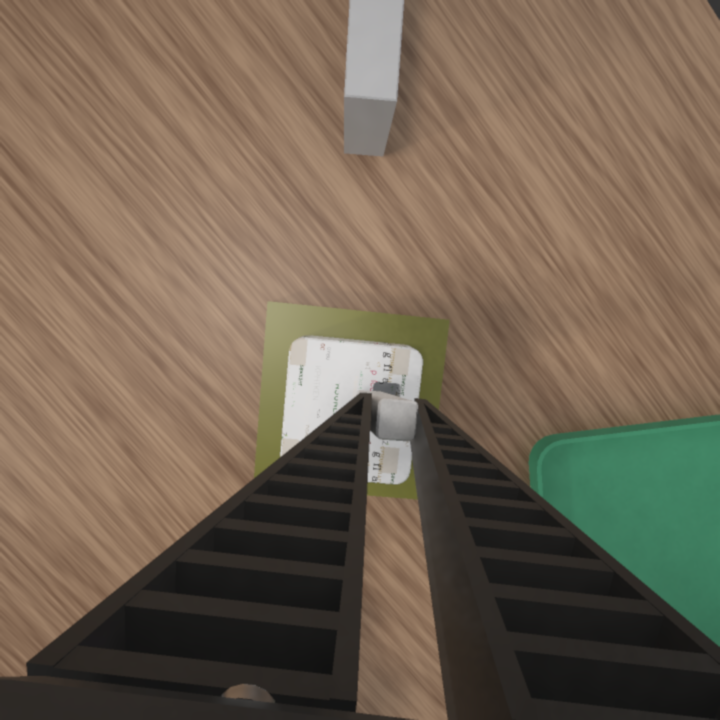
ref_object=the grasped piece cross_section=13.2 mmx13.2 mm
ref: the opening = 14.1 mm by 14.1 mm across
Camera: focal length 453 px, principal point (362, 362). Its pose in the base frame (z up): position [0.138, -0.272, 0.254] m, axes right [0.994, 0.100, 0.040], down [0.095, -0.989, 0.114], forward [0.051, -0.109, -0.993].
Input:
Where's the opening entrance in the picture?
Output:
(386, 396)
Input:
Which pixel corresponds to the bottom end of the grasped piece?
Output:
(369, 404)
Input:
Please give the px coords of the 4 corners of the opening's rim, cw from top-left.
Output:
(373, 381), (401, 383), (398, 411), (370, 408)
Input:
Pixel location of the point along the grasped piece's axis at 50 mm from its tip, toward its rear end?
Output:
(389, 416)
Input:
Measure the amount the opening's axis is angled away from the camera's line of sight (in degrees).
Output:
12°
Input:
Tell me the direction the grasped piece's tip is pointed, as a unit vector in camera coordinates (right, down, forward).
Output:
[-0.13, 0.02, 0.99]
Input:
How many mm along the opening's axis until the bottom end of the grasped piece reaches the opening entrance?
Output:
Unclear when looking along the axis: probably 12 to 35 mm. A look from the side would settle it.
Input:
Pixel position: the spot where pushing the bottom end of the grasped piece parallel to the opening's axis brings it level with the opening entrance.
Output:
(367, 397)
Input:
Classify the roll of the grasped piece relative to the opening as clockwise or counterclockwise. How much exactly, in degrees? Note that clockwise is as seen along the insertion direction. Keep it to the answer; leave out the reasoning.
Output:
0°
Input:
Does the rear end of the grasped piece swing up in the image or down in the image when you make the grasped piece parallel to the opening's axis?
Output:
down
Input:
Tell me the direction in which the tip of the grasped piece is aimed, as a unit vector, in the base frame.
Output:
[-0.07, -0.14, -0.99]
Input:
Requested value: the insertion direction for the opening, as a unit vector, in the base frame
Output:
[0.00, 0.00, -1.00]
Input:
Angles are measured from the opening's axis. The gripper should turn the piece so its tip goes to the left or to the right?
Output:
So the tip goes to the right.
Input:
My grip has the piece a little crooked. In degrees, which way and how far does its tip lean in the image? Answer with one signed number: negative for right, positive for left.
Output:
5°
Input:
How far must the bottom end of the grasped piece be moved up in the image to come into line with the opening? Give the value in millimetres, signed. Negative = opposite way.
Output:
0.7
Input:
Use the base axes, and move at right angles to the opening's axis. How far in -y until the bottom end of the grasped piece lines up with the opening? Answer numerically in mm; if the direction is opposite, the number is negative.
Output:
-1.7
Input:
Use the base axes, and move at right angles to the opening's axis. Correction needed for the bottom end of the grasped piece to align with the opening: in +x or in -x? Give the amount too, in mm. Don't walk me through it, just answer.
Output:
+x, 9.3 mm
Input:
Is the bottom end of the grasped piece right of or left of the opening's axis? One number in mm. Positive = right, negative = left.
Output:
-9.4
